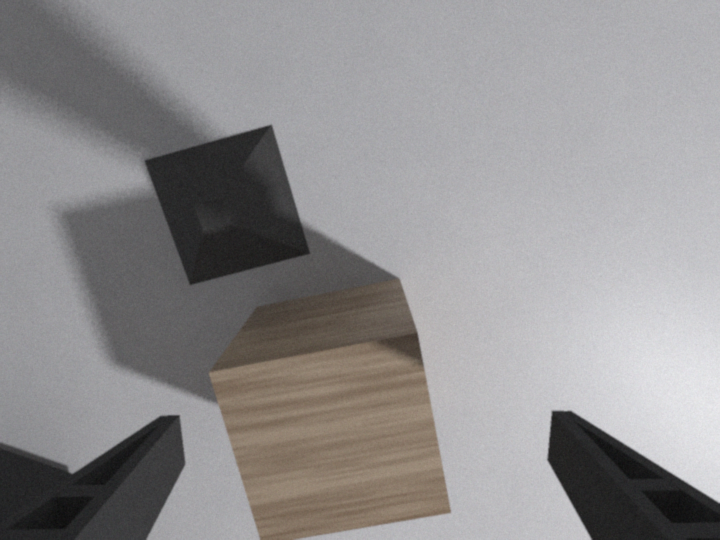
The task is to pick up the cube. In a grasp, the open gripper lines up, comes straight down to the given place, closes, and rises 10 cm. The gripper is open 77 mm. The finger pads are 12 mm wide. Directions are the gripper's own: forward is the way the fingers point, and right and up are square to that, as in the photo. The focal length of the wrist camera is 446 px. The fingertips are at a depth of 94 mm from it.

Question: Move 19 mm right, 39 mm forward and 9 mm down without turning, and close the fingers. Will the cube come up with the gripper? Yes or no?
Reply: No

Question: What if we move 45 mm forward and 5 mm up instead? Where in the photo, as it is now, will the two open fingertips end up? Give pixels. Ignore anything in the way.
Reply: (238, 337) and (490, 334)

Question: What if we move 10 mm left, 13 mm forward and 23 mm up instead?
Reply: (151, 316) and (492, 311)

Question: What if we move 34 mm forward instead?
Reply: (229, 367) and (500, 364)

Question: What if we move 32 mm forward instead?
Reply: (227, 370) and (501, 367)

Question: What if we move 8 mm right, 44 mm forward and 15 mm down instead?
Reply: (268, 396) and (513, 393)

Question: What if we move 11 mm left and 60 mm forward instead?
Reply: (218, 334) and (444, 331)
